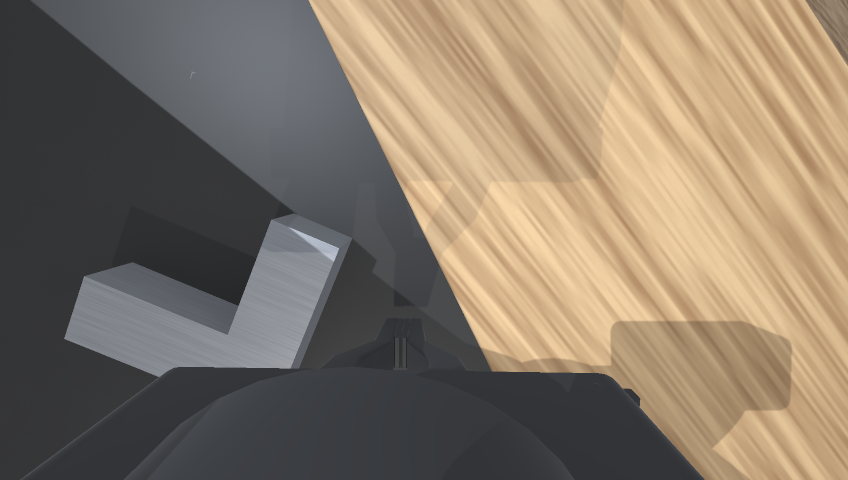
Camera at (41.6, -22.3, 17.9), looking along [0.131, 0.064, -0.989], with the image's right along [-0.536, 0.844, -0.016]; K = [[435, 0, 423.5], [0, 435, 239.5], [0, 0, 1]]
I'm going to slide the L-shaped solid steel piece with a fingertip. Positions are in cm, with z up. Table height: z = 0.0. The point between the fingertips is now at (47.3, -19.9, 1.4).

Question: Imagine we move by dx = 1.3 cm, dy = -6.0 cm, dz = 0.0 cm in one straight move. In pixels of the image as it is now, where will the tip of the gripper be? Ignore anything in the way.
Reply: (257, 281)

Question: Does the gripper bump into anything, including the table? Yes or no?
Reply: Yes

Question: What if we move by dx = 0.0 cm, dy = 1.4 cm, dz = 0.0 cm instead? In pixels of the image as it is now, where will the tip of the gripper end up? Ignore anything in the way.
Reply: (434, 351)
